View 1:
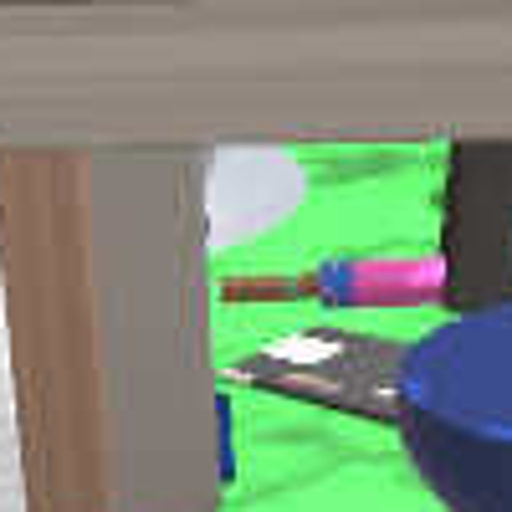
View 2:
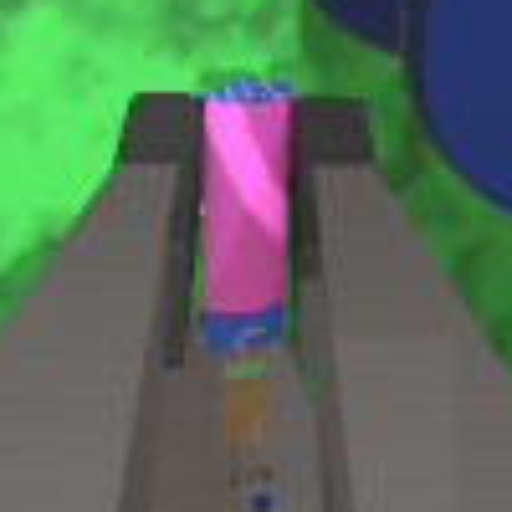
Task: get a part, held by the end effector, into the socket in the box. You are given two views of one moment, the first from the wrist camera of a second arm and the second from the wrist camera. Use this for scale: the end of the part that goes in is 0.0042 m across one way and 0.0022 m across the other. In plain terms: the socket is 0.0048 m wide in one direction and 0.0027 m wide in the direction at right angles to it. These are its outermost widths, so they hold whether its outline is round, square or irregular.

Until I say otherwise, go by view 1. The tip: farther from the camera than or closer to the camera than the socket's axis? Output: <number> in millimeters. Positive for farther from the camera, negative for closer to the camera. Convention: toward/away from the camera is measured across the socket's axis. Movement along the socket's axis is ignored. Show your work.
View 1: tip at [220, 291], socket at [208, 261]
View 2: tip at [237, 438], socket at [250, 475]
Let g be the gap along the axis, d the offset away from view 1's camera, and s the offset downward in view 1
s ≈ 3.5 mm
In view 1 it looks 1.4 mm out along the axis: 1.0 g = 1.4
In view 2 it looks -1.3 mm across the axis (right is positive): -1.0 d + 0.06 s = -1.3
Solving: g = 1.4 mm, d = 1.5 mm
=> 1.5
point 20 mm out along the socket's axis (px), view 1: [374, 252]
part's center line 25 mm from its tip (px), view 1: [427, 281]
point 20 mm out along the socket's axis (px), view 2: [248, 295]
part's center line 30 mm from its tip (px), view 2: [245, 170]
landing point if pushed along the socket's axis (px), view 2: [237, 450]
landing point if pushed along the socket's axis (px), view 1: [209, 292]

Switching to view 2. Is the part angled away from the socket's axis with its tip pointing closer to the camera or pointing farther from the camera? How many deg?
0 degrees

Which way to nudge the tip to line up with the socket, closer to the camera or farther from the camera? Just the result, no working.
closer

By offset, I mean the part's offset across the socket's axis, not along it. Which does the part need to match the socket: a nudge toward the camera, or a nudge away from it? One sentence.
It needs a nudge toward the camera.
